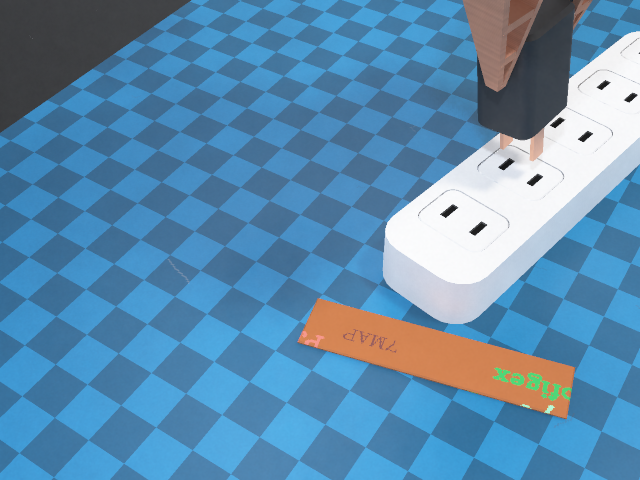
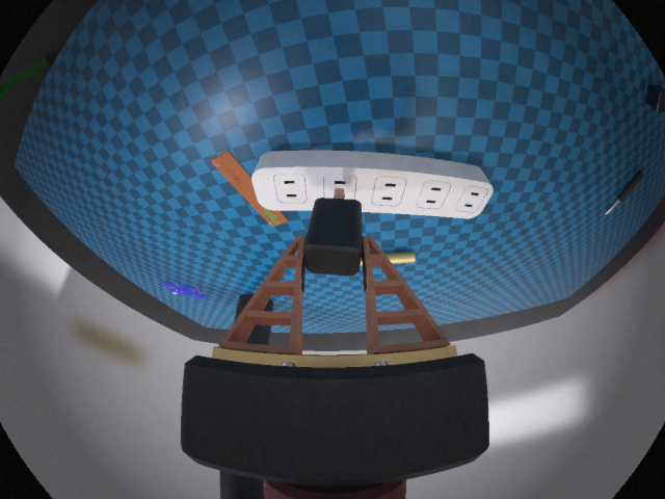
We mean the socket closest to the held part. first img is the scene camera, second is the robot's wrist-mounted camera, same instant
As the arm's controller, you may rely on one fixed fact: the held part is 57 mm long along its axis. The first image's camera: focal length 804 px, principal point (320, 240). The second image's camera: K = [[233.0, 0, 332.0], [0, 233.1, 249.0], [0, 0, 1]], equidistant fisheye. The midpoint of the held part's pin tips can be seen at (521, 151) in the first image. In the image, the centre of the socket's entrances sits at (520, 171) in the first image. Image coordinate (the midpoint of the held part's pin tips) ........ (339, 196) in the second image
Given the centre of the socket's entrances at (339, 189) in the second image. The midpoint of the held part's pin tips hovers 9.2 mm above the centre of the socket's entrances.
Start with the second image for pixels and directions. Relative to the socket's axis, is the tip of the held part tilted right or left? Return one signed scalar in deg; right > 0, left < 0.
+4
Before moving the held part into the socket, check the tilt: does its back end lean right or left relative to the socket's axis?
left
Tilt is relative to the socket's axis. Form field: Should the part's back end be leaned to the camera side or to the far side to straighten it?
The back end should be leaned 7° to the far side.
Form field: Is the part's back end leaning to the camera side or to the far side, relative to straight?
The back end leans 7° to the camera side.
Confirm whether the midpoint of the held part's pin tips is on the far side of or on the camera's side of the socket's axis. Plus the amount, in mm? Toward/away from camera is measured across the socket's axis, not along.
1.6 mm to the camera's side
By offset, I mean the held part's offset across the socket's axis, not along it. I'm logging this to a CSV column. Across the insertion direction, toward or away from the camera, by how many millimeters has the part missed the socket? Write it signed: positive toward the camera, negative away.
1.6
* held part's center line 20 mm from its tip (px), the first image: (522, 106)
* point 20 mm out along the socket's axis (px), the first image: (530, 129)
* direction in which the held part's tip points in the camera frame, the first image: [0.15, 0.71, 0.69]
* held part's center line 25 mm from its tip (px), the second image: (336, 221)
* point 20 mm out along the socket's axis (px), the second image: (339, 209)
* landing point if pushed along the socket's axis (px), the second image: (339, 187)
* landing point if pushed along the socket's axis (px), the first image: (516, 170)
